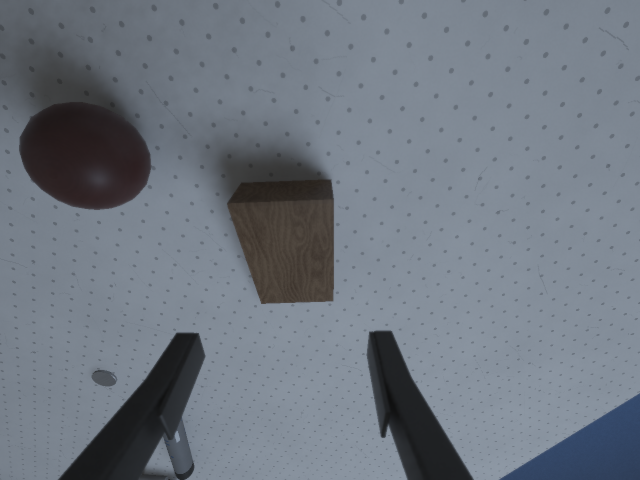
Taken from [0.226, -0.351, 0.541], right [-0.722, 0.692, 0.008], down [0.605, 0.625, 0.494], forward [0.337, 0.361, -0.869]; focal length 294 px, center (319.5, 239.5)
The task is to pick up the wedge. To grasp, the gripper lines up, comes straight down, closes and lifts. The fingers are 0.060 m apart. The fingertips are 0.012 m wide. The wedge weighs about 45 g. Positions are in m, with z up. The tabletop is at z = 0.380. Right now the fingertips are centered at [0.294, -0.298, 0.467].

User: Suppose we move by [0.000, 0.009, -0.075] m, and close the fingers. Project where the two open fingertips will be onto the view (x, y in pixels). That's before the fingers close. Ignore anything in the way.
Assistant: [258, 250] and [358, 249]

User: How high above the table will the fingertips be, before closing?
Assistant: 0.012 m

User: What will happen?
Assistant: A finger hits the wedge on the way in.
